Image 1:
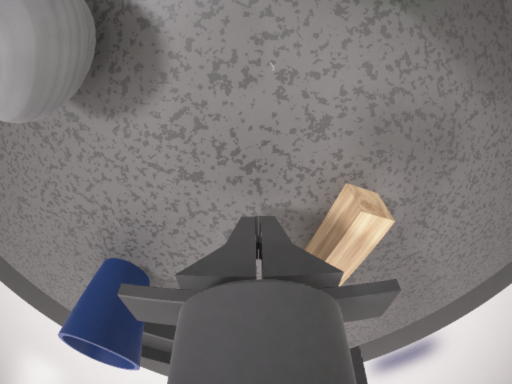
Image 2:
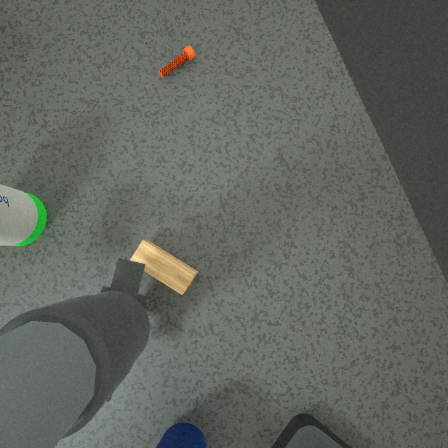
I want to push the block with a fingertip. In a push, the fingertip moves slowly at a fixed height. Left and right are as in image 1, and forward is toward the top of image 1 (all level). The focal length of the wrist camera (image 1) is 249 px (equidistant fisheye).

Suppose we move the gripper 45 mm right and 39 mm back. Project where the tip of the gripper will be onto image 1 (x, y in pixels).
(329, 268)

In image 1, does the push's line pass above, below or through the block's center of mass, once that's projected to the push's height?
Below it

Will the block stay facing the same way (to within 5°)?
No.
